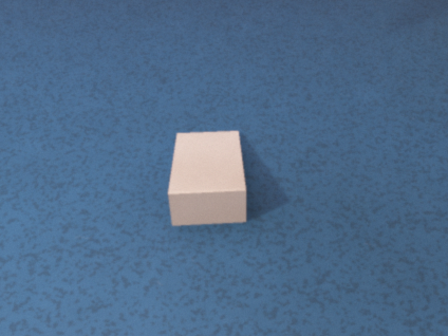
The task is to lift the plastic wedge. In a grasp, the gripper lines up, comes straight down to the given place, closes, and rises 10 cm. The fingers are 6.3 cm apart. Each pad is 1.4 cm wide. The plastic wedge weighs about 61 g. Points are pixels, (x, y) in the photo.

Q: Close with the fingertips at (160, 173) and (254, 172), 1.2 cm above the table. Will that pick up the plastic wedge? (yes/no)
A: yes
